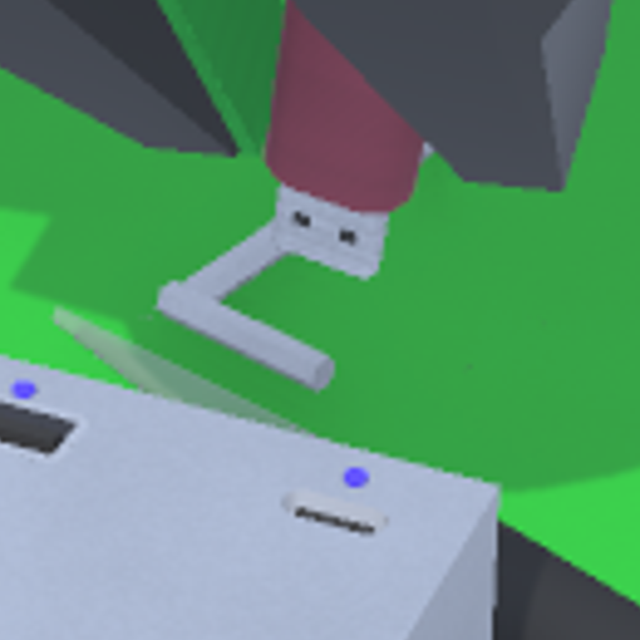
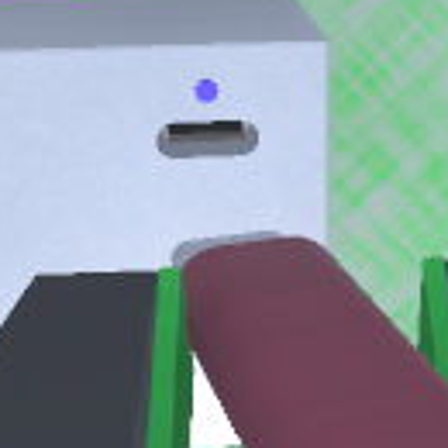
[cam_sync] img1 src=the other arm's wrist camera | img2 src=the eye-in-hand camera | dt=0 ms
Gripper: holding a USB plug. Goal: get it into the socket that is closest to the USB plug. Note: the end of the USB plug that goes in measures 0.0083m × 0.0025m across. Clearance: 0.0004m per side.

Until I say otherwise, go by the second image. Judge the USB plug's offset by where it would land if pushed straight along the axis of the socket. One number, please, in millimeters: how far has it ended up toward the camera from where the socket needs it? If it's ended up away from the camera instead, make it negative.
-1.5 mm

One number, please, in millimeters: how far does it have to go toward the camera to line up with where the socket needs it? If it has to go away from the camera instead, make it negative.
+1.5 mm

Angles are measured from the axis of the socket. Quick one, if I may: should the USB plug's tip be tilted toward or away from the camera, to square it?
Away

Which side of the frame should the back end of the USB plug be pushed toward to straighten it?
Left

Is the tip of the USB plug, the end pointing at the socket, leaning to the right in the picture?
No
